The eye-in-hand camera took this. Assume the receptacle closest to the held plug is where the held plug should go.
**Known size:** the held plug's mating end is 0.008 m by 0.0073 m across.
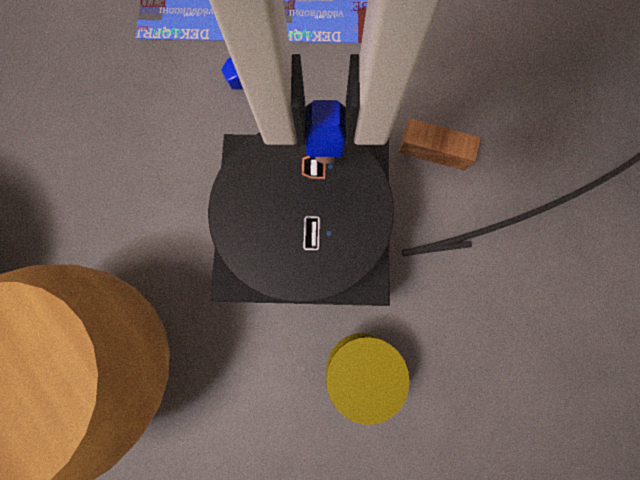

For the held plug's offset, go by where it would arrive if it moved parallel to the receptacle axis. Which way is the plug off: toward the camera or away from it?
Away from the camera, 2.7 mm.
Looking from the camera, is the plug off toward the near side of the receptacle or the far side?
Far side
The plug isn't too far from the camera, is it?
Yes, it is.
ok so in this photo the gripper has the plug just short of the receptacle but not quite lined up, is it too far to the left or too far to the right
too far to the right
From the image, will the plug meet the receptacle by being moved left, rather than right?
Yes
